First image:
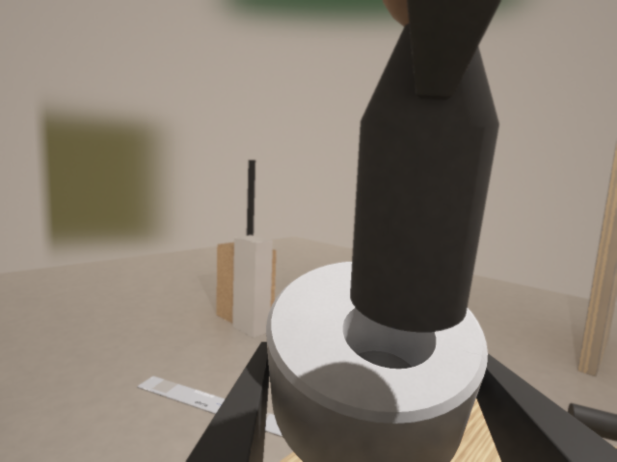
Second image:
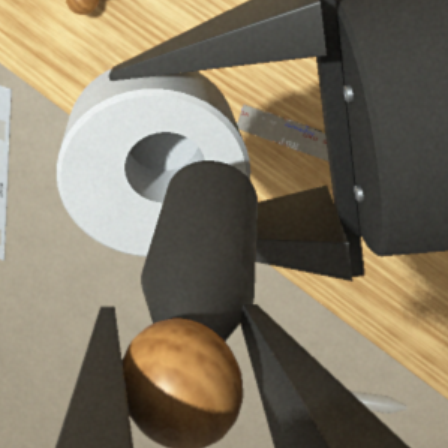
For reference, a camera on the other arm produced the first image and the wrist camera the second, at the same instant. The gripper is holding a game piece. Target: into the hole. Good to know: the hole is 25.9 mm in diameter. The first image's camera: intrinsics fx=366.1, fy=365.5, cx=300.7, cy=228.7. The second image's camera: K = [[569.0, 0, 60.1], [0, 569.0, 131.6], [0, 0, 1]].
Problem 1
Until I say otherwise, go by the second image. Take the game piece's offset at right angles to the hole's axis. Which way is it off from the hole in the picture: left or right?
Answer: Right
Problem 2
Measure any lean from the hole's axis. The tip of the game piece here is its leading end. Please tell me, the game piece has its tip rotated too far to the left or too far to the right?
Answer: Too far to the right.
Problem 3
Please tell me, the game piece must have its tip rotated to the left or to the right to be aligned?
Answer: To the left.
